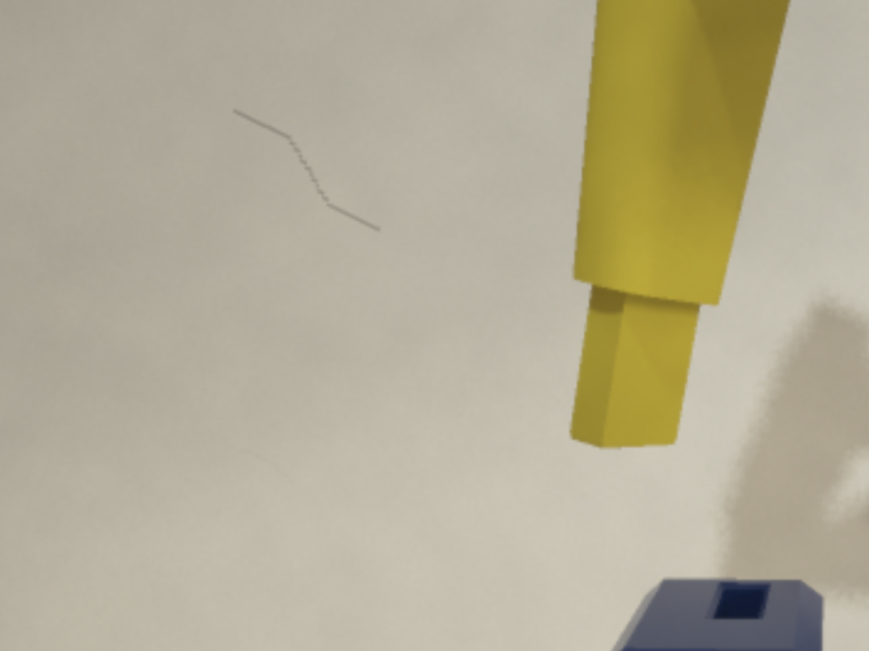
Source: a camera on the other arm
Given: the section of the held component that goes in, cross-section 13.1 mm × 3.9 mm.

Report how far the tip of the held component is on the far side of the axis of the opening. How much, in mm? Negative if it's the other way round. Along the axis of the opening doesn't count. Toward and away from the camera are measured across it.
7
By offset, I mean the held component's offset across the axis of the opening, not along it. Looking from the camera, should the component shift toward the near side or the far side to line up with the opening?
Near side
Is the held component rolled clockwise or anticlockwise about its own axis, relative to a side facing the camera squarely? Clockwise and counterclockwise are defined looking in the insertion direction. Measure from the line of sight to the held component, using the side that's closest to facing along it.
clockwise
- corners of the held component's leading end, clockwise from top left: (571, 439), (644, 436), (673, 444), (602, 448)
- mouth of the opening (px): (739, 600)
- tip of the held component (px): (624, 442)
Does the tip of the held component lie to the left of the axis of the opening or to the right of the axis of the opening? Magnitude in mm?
left, 11 mm
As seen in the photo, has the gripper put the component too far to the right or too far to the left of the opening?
It has put it too far to the left.
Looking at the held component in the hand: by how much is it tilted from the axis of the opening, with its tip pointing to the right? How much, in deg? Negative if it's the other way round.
-11
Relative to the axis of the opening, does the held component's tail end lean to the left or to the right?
right
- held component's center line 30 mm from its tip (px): (676, 121)
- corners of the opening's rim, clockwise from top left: (723, 583), (765, 584), (757, 618), (710, 617)
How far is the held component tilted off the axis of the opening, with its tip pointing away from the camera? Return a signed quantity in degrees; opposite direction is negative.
2
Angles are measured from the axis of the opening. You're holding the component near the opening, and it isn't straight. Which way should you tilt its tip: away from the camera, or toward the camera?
toward
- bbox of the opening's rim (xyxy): [710, 583, 765, 618]
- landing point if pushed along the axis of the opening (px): (629, 584)
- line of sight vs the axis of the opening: 76°
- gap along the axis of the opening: 15 mm
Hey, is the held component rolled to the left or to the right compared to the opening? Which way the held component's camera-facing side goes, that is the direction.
left
